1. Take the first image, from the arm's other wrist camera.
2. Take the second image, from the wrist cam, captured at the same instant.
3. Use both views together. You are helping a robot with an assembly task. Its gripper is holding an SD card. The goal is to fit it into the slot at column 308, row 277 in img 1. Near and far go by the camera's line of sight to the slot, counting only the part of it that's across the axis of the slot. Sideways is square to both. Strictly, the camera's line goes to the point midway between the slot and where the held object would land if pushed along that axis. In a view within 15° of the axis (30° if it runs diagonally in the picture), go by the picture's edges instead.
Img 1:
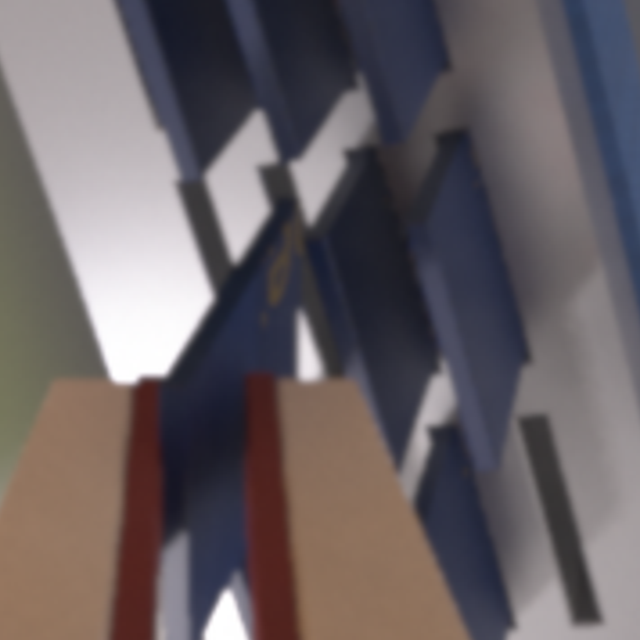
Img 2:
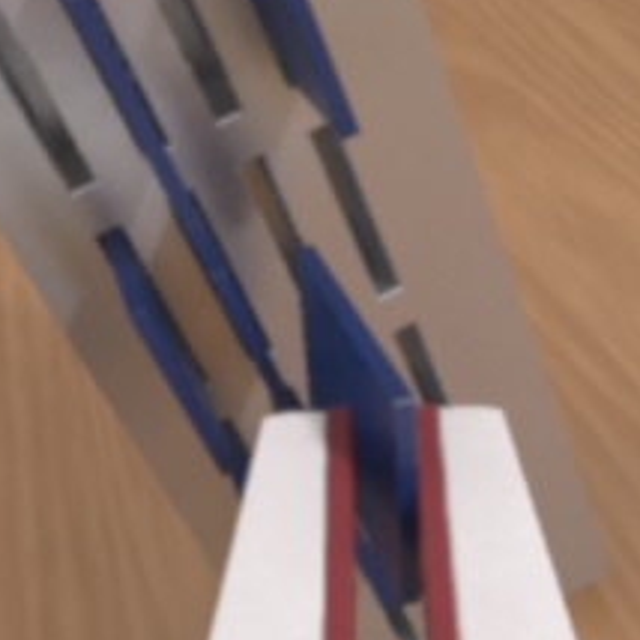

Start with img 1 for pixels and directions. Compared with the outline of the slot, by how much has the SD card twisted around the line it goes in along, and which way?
Clockwise, 17.5°.

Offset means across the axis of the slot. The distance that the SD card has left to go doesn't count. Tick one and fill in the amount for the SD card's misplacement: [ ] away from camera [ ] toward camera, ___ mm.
Toward camera, 4.5 mm

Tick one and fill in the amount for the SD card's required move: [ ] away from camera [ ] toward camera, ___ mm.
Away from camera, 4.5 mm
